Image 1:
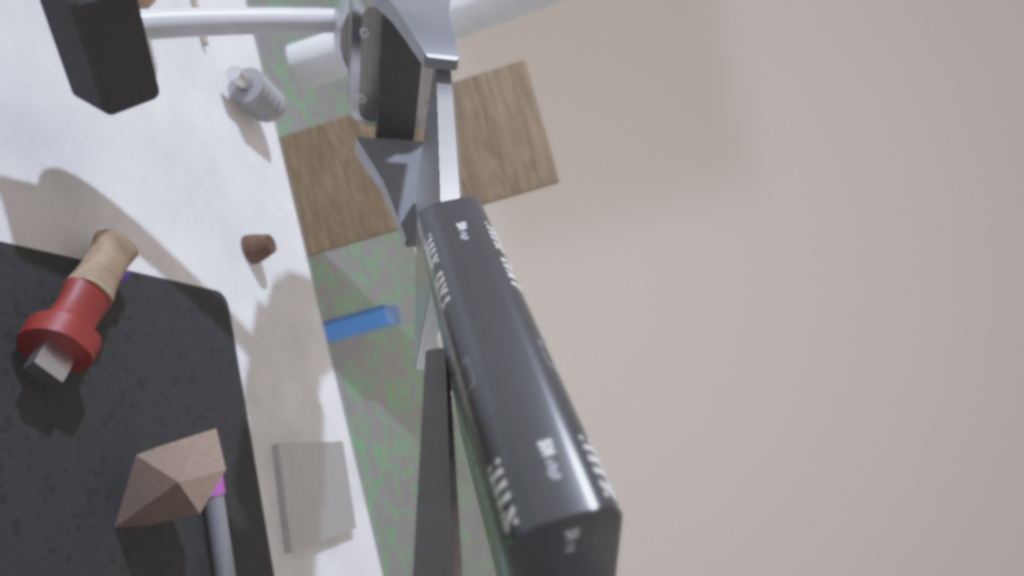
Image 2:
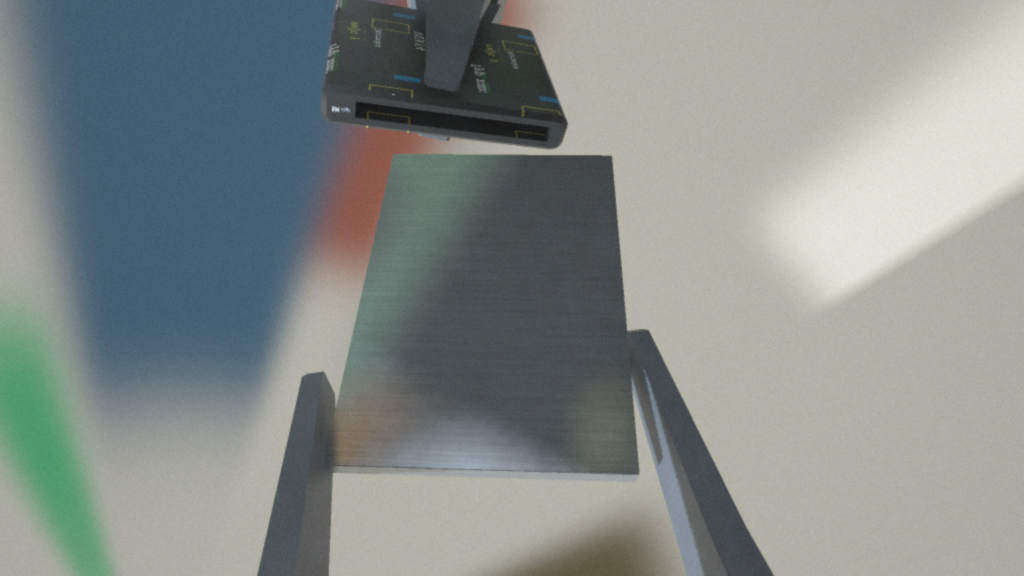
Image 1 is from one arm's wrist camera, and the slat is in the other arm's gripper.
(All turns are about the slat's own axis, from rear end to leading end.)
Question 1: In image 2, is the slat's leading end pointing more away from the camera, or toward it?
away
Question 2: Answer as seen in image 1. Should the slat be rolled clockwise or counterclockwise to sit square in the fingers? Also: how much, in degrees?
counterclockwise, 1°
